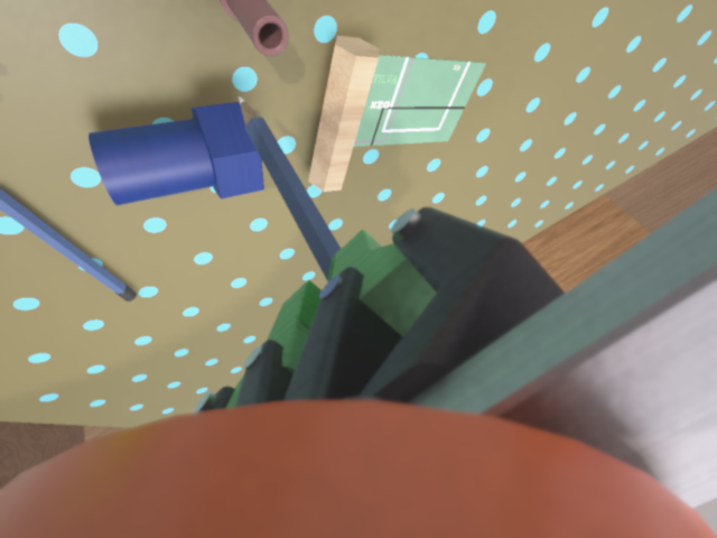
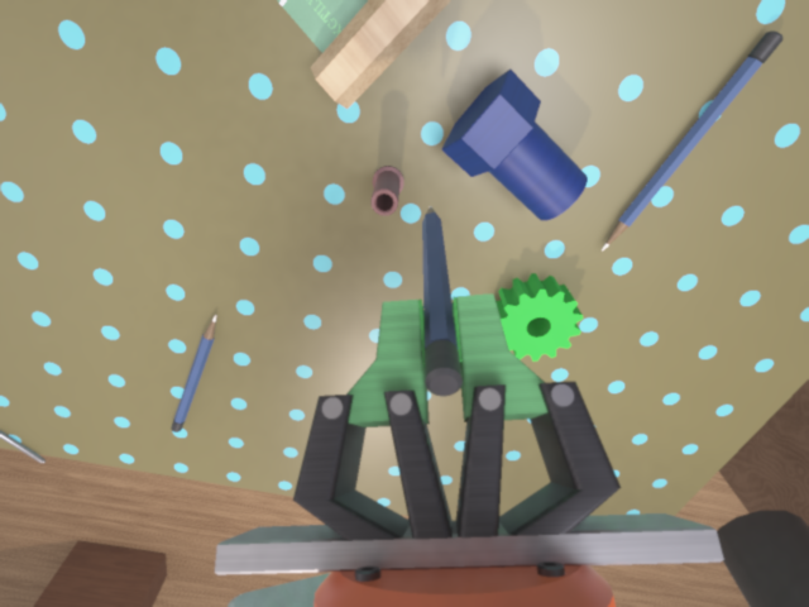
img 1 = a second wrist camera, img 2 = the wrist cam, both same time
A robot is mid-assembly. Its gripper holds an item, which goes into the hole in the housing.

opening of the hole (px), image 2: (384, 202)

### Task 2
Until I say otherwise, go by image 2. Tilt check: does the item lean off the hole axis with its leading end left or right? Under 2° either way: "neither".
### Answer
neither

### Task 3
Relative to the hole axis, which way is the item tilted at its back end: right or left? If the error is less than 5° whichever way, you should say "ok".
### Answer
ok

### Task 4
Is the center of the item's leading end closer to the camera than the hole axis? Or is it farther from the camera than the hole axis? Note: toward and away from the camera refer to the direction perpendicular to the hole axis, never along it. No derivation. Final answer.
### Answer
closer
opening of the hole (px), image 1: (271, 37)

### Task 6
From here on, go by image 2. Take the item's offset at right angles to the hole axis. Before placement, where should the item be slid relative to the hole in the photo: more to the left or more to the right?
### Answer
It should be slid more to the left.

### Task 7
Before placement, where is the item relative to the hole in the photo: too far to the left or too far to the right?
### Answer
It's too far to the right.
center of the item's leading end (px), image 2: (430, 206)
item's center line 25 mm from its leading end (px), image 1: (263, 139)
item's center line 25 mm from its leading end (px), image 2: (432, 226)
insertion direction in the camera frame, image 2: [0.02, -0.51, 0.86]
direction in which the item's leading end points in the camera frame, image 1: [-0.45, -0.75, 0.49]
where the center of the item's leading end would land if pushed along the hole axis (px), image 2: (429, 200)
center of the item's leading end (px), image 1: (239, 97)
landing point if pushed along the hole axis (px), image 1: (232, 83)
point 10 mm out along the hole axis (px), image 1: (281, 50)
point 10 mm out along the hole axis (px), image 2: (383, 209)

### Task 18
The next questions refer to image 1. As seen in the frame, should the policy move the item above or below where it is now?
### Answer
Above

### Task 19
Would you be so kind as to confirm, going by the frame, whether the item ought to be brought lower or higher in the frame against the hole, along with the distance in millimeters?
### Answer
Higher, 12 mm
